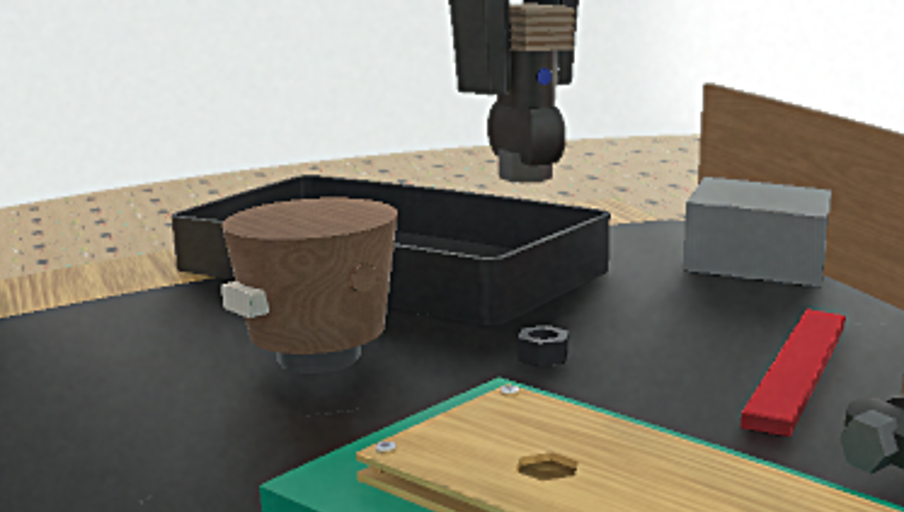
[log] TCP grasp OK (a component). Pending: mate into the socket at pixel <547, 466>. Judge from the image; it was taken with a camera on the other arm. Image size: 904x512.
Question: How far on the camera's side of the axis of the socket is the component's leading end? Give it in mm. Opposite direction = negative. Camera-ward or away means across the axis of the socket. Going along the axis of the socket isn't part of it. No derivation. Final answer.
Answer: -76.4

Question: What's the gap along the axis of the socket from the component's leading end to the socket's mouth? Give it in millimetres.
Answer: 55.4 mm

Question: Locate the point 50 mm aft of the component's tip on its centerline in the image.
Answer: (525, 6)

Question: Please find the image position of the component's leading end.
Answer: (525, 178)

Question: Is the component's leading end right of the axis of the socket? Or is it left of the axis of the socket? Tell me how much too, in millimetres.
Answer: Left, 6.4 mm

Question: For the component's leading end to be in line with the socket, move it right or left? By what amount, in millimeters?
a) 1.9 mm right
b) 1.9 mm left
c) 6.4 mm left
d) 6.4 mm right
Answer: d

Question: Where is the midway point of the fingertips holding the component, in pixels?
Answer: (516, 87)

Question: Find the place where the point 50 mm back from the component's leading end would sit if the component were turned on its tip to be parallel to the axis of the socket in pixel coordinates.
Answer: (525, 6)

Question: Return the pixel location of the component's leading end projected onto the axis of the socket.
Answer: (550, 245)

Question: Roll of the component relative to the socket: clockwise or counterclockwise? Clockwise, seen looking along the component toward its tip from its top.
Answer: Clockwise

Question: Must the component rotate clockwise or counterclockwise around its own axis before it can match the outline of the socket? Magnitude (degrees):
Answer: Counterclockwise, 20 degrees

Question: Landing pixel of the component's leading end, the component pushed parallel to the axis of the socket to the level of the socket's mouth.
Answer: (524, 357)
